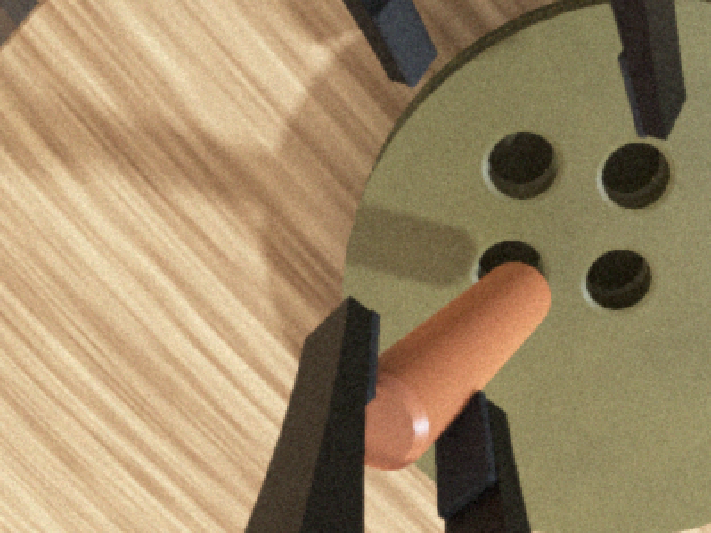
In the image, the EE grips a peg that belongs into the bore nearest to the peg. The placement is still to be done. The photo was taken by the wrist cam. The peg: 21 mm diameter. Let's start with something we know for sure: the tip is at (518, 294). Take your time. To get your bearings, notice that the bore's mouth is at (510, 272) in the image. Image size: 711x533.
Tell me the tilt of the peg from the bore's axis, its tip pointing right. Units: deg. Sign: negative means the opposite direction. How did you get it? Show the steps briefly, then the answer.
Tip at (518, 294)
50 mm back along its center line: (463, 345)
If it were straight, that would be at (527, 383)
The difference has a component of 59.4 px left
At about 4.06 px/mm, that's 59.4 / 4.06 = 14.6 mm
Its rear end leans asin(14.6 / 50) = 17° that way, so its tip points right
=> 17
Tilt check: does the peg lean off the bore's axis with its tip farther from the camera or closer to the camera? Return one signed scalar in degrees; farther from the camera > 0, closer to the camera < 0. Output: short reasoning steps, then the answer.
Tip at (518, 294)
50 mm back along its center line: (463, 345)
If it were straight, that would be at (527, 383)
The difference has a component of 37.3 px closer to the camera
At about 3.47 px/mm, that's 37.3 / 3.47 = 10.7 mm
Its rear end leans asin(10.7 / 50) = 12° that way, so its tip points farther from the camera
=> 12
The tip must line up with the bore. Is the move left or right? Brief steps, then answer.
Tip at (518, 294), bore at (510, 272)
Gap along the axis ≈ 16.7 mm
Pushed straight in, it lands at (515, 271)
Its miss has a component of 4.9 px right
Scale that way ≈ 3.15 px/mm
Offset = 4.9 / 3.15 = 1.6 mm
=> left
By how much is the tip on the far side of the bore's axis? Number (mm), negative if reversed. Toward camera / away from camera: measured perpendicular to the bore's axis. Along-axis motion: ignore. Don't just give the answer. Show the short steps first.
Tip at (518, 294), bore at (510, 272)
Gap along the axis ≈ 16.7 mm
Pushed straight in, it lands at (515, 271)
Its miss has a component of 0.5 px closer to the camera
Scale that way ≈ 2.87 px/mm
Offset = 0.5 / 2.87 = 0.2 mm
=> -0.2
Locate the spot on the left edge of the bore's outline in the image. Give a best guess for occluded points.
(476, 276)
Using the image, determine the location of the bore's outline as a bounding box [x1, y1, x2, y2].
[476, 241, 544, 303]
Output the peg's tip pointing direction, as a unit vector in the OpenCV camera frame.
[0.38, -0.14, 0.91]
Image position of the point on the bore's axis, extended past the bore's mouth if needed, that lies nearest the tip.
(513, 295)
